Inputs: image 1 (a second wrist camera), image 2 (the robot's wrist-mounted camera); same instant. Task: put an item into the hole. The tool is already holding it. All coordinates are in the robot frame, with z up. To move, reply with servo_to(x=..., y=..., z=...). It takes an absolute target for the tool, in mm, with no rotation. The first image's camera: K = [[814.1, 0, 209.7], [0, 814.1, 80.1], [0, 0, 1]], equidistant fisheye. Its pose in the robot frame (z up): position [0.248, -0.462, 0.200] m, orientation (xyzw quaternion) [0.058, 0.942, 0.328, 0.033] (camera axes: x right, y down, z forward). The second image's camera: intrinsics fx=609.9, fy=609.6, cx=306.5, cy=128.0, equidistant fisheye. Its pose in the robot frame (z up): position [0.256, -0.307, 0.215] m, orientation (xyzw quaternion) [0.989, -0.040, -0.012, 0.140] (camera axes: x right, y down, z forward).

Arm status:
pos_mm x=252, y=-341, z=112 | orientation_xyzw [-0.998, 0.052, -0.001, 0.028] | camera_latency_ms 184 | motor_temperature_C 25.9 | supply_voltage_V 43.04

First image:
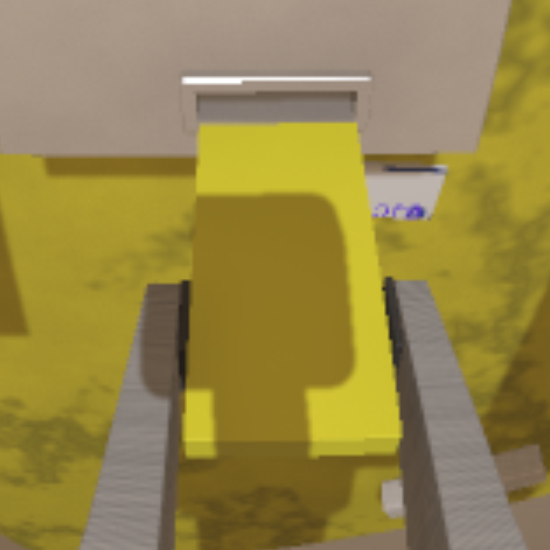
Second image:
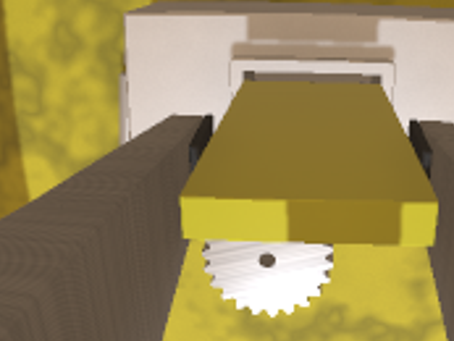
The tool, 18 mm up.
servo_to(x=252, y=-341, z=130)
